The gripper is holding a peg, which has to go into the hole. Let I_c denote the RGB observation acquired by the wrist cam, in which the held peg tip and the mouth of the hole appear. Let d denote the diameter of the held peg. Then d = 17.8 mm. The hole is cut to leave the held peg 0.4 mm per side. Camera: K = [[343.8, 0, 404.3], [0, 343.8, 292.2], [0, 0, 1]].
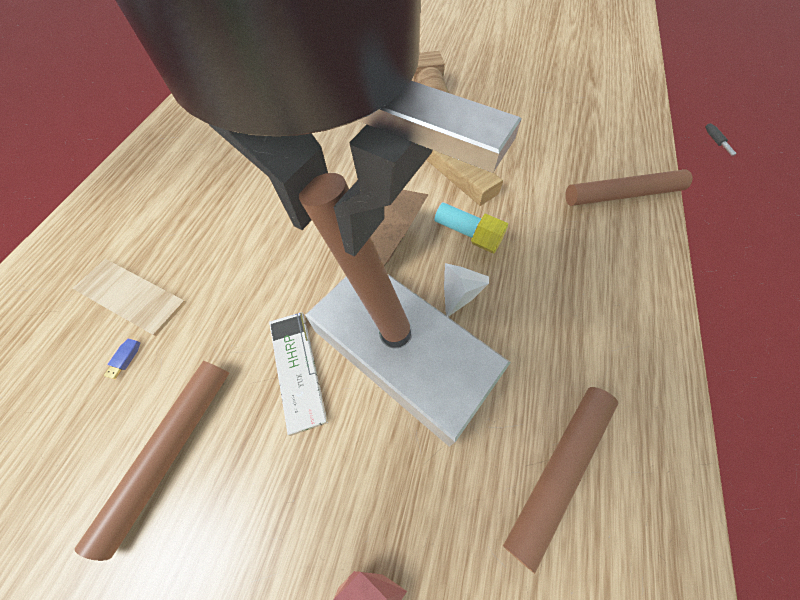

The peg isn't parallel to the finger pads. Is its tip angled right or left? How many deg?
15° right

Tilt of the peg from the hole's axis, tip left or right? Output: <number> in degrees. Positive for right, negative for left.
13

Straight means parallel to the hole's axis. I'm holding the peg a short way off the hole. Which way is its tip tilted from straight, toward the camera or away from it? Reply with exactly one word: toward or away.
toward

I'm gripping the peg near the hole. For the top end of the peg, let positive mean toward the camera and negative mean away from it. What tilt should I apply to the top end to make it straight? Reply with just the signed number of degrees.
8

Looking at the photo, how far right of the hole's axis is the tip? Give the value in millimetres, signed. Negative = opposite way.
0.0
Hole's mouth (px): (395, 332)
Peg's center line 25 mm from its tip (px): (383, 306)
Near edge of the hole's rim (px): (396, 346)
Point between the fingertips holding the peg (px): (339, 222)
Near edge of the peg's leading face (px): (396, 341)
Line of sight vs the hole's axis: 22°
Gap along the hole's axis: 6.3 mm
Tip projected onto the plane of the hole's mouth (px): (395, 332)
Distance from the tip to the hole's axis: 0.1 mm
